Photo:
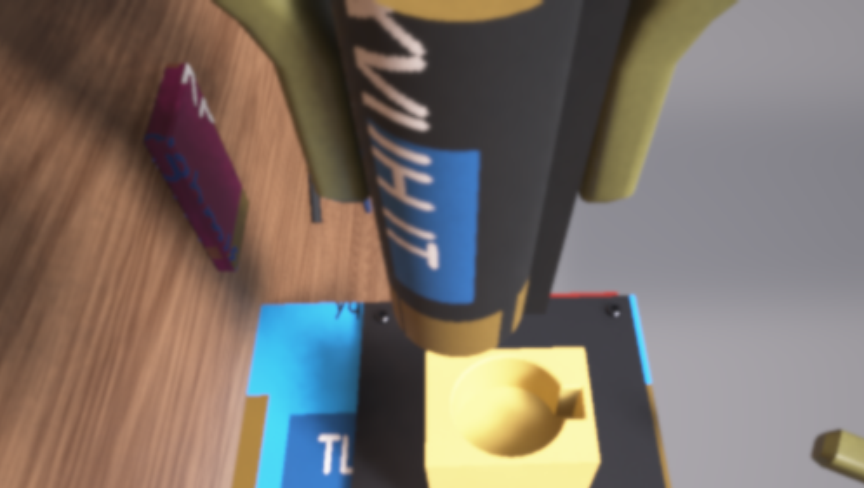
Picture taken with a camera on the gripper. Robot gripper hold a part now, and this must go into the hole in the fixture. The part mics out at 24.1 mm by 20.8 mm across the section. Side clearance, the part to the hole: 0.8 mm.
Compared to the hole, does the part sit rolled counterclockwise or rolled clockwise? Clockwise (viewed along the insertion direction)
Clockwise
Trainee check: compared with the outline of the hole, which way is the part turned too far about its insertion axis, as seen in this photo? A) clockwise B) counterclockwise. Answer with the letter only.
A
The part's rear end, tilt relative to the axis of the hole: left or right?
Right
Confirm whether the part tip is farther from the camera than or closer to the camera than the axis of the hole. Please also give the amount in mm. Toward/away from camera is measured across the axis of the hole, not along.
Farther, 3.1 mm
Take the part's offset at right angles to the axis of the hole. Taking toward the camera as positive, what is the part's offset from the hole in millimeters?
-3.1 mm
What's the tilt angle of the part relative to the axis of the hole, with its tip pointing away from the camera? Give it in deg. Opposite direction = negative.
9
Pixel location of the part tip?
(458, 298)
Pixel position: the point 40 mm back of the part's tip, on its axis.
(457, 88)
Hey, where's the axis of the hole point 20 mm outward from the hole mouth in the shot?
(514, 345)
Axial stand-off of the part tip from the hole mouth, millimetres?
28.4 mm
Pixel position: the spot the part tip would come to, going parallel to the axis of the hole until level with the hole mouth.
(462, 389)
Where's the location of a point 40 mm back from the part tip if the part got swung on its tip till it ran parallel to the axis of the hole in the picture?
(448, 45)
